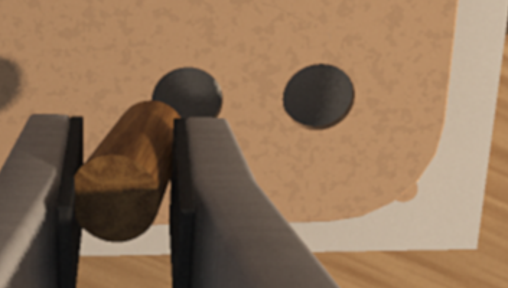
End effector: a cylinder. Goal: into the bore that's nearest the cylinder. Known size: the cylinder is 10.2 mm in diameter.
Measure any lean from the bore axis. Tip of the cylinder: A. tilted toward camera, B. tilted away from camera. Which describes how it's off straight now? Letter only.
B
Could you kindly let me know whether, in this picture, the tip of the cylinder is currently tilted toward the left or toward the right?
The tip is tilted toward the right.
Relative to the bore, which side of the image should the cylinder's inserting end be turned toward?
Left
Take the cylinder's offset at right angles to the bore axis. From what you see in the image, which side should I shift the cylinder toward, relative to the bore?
The right
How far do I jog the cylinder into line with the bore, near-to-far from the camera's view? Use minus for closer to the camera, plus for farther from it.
+4 mm
